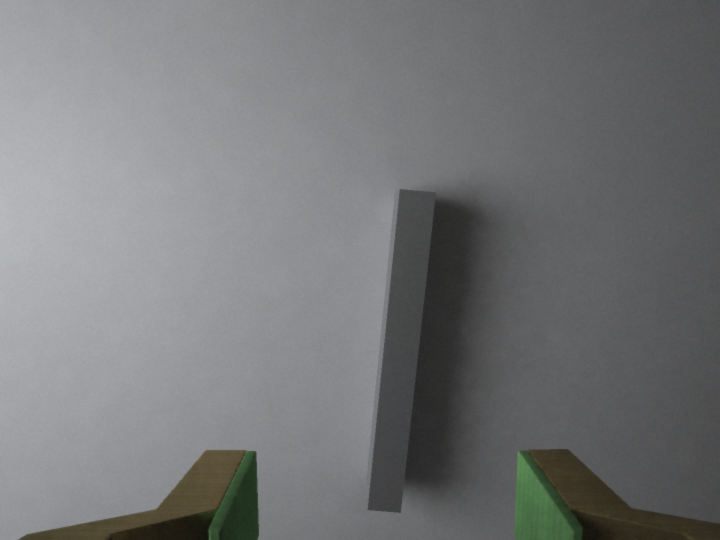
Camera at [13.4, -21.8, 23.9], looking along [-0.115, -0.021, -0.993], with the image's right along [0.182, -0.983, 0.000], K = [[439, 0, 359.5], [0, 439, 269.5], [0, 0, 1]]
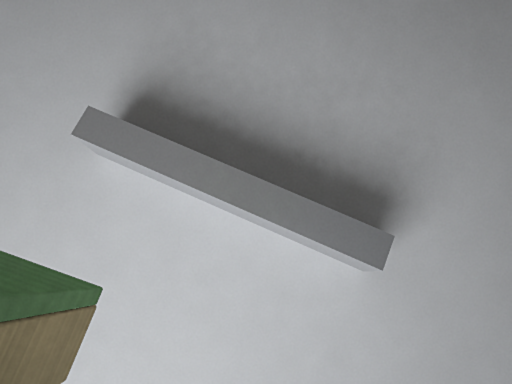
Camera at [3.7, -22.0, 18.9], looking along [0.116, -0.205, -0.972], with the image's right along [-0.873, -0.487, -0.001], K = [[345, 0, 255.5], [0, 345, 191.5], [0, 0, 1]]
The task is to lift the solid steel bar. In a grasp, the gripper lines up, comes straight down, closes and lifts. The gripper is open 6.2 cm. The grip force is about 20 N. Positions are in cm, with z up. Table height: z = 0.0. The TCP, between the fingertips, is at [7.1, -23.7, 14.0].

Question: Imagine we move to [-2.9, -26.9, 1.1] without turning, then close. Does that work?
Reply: No.

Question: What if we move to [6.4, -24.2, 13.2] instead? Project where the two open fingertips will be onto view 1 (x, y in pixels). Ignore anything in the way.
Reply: [279, 501] and [516, 501]

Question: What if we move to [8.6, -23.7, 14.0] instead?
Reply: [267, 436] and [529, 435]
